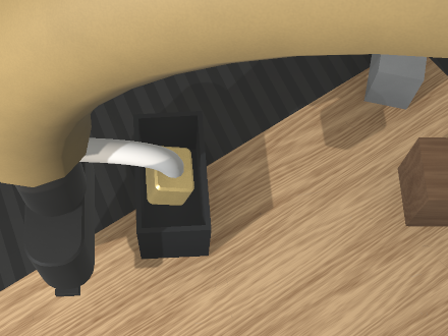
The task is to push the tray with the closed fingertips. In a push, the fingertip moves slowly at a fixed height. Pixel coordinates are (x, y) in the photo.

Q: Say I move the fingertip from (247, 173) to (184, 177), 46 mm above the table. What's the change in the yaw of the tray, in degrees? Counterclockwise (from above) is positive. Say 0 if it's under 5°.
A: 0
